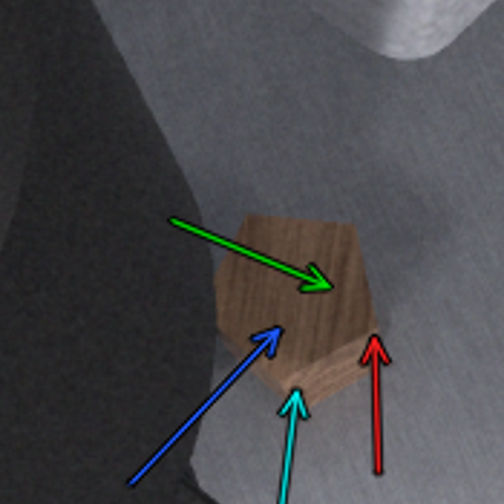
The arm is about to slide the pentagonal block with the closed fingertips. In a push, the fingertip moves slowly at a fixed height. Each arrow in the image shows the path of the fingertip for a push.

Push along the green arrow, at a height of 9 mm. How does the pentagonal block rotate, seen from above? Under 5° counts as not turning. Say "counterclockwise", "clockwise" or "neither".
clockwise
